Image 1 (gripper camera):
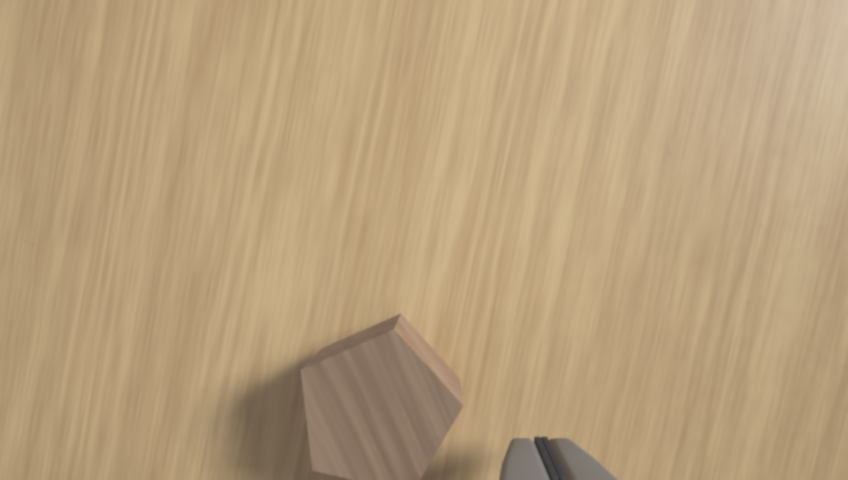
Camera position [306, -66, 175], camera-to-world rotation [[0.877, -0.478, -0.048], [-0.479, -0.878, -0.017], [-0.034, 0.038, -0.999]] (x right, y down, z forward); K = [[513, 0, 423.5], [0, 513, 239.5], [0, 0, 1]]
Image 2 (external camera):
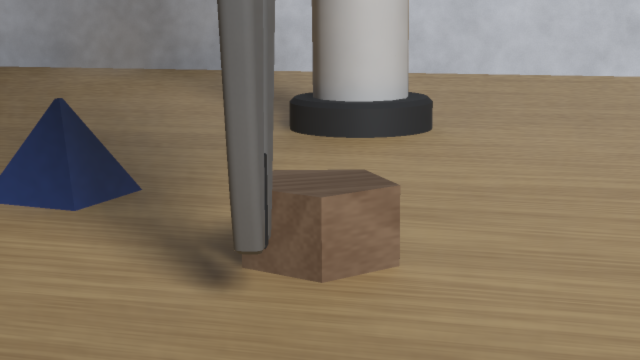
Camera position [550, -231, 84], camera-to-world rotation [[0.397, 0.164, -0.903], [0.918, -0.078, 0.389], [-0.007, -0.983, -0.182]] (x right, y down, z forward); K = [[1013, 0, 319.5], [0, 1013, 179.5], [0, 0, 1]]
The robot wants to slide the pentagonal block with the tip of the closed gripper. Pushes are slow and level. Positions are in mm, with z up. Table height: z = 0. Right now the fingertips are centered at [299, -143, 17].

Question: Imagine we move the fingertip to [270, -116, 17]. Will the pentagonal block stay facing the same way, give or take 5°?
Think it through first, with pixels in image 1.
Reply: The push goes from [540, 448] to [417, 413].
In image 1, it goes mostly left.
The center of mass is at [381, 398]. Projected to the push's height, it's at [379, 403].
The push's line passes through the center of mass.
Pushing left, through the center of mass, slides it with almost no turn.
Answer: Yes
